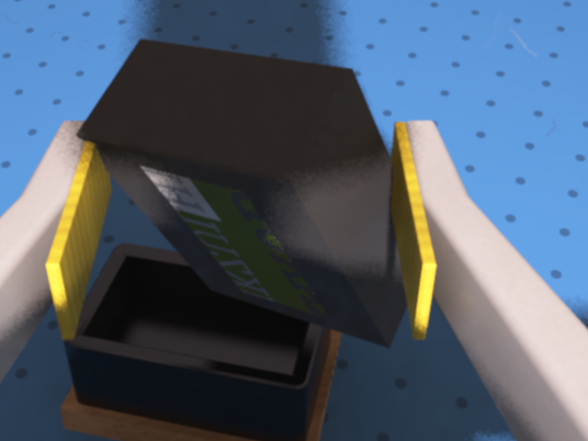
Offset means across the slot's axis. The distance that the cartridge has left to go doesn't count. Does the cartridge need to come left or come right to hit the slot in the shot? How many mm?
Left, 20.2 mm
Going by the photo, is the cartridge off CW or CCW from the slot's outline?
It's off 17° CW.
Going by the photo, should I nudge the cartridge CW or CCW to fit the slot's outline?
Nudge it 17° CCW.
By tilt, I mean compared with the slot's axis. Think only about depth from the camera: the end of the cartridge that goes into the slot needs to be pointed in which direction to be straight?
Toward the camera
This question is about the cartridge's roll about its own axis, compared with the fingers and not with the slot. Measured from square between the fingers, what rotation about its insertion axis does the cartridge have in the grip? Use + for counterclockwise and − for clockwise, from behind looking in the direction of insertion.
-27°
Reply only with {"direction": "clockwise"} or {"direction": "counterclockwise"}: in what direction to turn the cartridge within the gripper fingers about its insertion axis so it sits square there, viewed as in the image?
{"direction": "counterclockwise"}
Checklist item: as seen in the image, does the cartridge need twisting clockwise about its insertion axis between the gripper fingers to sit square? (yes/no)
No
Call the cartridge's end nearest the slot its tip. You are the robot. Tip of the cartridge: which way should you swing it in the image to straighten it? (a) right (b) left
b
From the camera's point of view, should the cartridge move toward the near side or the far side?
Toward the far side.
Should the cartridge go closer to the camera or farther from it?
Farther
